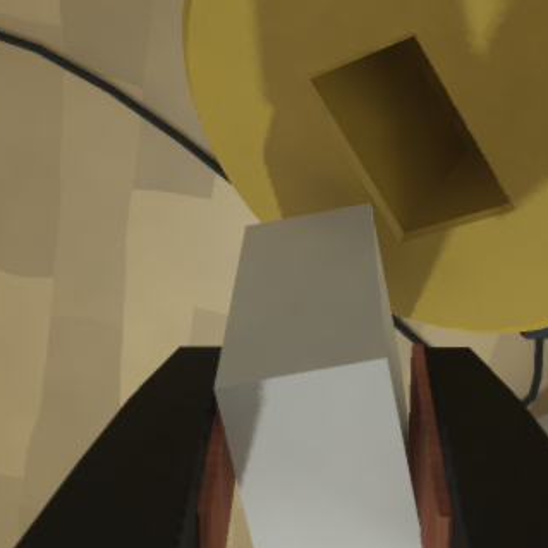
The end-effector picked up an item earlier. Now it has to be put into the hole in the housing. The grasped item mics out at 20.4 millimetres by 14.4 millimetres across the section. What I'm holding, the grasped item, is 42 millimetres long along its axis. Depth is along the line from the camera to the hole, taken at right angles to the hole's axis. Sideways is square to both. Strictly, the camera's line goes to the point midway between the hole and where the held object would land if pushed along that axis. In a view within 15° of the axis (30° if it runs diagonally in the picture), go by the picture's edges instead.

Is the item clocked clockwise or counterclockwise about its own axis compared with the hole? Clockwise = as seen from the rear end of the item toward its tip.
clockwise

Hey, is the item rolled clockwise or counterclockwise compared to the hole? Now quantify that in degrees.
clockwise, 20°

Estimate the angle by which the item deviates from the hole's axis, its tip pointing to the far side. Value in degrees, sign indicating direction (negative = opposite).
+32

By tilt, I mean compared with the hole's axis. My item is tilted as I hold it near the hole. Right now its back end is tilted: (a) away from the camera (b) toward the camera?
b

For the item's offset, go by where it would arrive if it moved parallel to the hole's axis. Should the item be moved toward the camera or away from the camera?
toward the camera

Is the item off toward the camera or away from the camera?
away from the camera

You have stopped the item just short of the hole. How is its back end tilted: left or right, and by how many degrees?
Right, 13°

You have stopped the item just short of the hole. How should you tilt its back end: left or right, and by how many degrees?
Left, 13°

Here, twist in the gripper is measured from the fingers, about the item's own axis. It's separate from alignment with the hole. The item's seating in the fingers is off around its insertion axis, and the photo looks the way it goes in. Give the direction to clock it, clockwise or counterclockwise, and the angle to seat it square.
clockwise, 11°

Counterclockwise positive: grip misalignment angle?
+11°
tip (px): (324, 296)
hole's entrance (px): (406, 143)
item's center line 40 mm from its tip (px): (323, 468)
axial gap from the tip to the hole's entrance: 7 mm
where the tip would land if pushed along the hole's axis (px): (352, 262)
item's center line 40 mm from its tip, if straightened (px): (124, 544)
